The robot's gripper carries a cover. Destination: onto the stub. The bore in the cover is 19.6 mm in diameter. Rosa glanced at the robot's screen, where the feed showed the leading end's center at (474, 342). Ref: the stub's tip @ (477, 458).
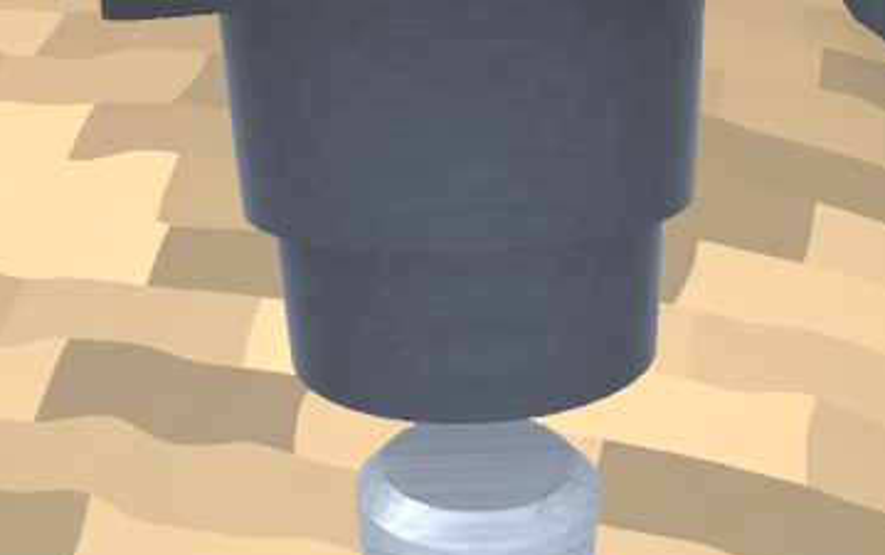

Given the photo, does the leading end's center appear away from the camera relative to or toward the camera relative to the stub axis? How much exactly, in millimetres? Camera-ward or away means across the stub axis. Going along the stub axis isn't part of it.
away, 5 mm
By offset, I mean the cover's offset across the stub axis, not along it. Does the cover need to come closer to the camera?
Yes.
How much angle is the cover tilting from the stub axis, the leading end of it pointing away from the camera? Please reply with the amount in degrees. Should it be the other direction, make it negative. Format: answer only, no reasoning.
-1
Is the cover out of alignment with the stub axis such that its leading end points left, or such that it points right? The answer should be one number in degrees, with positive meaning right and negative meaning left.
+2
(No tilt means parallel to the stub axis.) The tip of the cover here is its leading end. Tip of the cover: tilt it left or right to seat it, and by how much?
Left by 2°
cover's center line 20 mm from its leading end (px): (464, 86)
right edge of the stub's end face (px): (575, 458)
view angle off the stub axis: 59°
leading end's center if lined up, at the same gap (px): (477, 370)
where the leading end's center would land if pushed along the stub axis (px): (474, 427)
